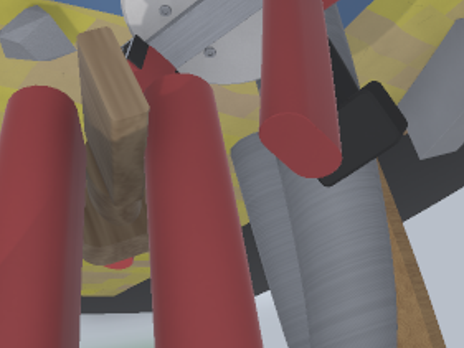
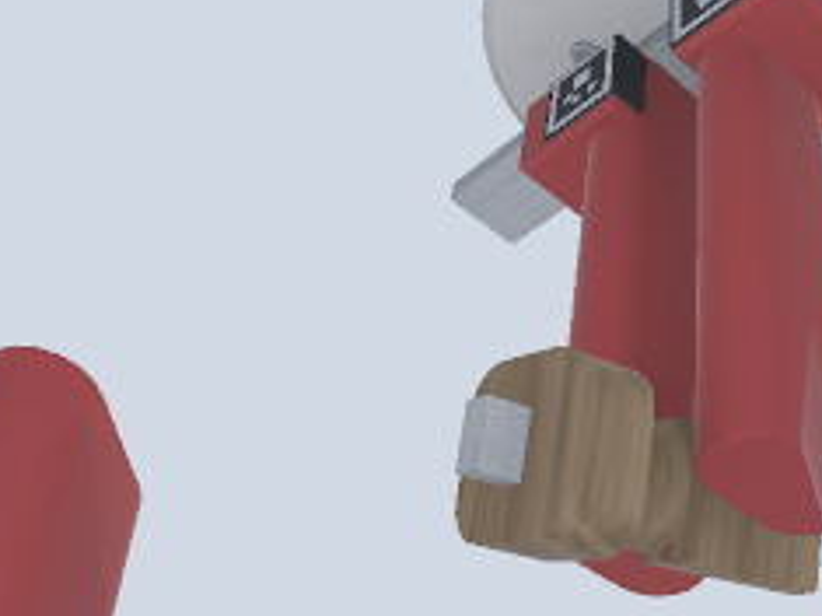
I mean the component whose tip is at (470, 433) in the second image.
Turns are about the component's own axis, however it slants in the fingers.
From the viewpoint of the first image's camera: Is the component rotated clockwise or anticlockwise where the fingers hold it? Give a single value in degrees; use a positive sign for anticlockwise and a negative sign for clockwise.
18.2

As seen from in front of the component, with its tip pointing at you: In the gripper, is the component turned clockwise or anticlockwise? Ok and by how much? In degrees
clockwise, 18.2 degrees

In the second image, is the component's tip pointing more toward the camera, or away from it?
toward

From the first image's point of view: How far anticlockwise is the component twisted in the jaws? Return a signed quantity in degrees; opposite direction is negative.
18.2
